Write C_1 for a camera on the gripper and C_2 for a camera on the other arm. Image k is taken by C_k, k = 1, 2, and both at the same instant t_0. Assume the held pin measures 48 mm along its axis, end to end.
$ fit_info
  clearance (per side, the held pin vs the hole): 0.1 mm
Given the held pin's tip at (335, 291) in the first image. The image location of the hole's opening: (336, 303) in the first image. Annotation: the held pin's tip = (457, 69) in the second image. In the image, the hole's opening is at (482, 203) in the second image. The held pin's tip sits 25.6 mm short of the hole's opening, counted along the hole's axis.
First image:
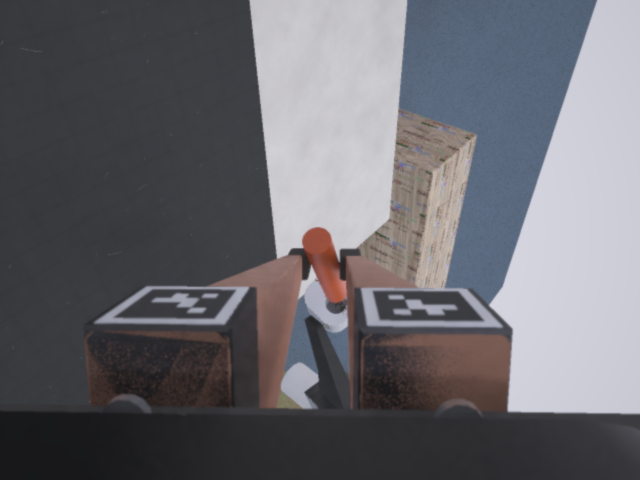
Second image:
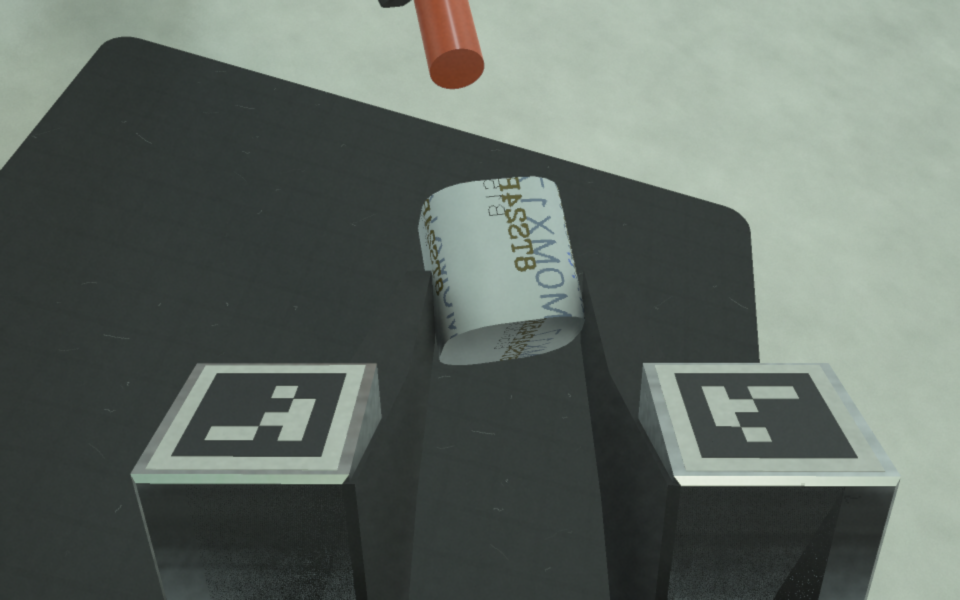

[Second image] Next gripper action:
Tilt the held pin's rear end 10° towards the camera, pivoting on its tip. Then push it straight in.
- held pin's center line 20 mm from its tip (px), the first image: (328, 272)
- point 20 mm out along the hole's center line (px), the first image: (335, 293)
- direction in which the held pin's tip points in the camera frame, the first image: [0.15, 0.46, 0.88]
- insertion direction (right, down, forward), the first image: [0.03, 0.34, 0.94]
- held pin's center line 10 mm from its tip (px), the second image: (447, 28)
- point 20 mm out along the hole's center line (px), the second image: (462, 97)
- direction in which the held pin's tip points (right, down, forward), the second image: [0.19, 0.87, -0.46]
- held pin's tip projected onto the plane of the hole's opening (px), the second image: (482, 203)
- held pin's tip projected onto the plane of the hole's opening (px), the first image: (336, 303)

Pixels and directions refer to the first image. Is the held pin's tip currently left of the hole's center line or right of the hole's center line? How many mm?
0 mm
